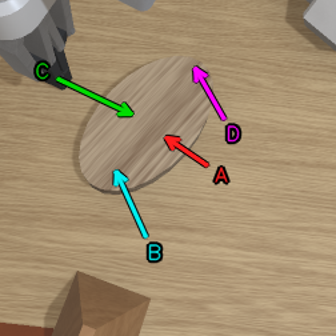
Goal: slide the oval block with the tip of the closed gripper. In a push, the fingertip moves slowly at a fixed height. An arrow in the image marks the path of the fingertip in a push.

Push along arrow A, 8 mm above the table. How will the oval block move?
It slides along with almost no turn.
